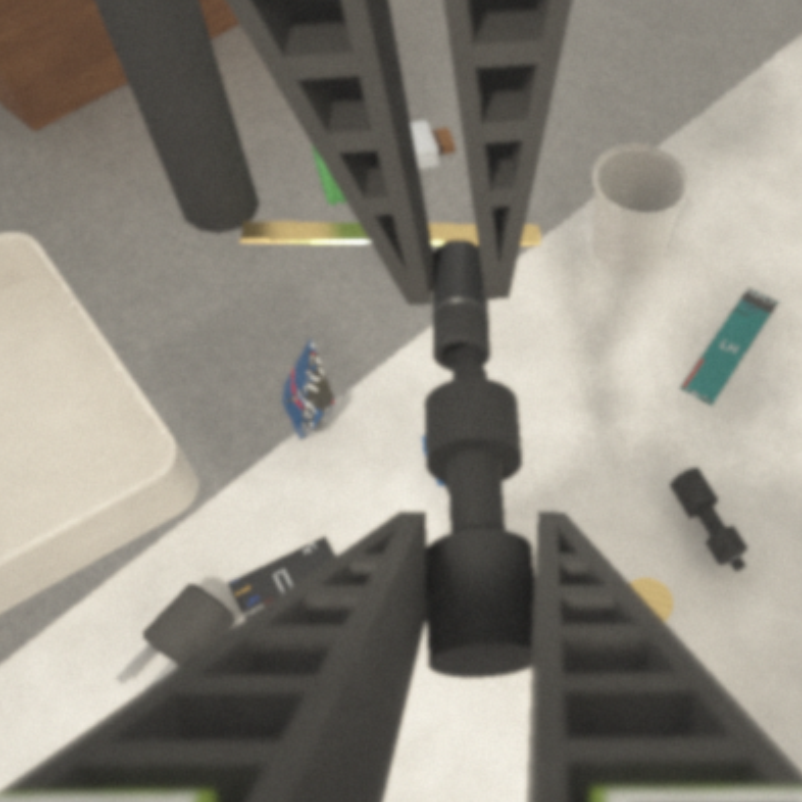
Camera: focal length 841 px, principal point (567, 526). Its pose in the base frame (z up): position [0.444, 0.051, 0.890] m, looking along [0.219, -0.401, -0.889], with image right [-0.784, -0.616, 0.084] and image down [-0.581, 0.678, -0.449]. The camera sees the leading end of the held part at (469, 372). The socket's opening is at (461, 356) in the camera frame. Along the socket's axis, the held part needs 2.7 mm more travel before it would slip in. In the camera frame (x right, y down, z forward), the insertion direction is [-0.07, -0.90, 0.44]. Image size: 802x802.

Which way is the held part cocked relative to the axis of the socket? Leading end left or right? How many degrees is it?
left, 1°

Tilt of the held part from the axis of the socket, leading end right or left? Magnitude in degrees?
left, 1°

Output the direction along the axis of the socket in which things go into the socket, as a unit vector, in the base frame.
[0.67, -0.74, 0.01]

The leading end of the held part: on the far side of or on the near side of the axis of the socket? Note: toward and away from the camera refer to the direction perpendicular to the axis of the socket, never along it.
far side

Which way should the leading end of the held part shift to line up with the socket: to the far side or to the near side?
near side

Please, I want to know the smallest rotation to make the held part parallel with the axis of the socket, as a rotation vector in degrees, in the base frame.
[0, 0, -1]

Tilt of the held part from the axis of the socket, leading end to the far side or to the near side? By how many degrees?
0°

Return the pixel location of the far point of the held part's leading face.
(469, 383)

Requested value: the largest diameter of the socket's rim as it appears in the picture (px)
40 px

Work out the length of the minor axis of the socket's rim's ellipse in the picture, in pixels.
25 px

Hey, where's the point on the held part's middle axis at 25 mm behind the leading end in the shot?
(476, 495)

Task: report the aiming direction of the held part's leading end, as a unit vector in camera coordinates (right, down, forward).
[-0.09, -0.90, 0.43]

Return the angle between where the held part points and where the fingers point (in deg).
42°

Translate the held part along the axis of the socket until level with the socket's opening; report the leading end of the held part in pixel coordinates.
(469, 360)
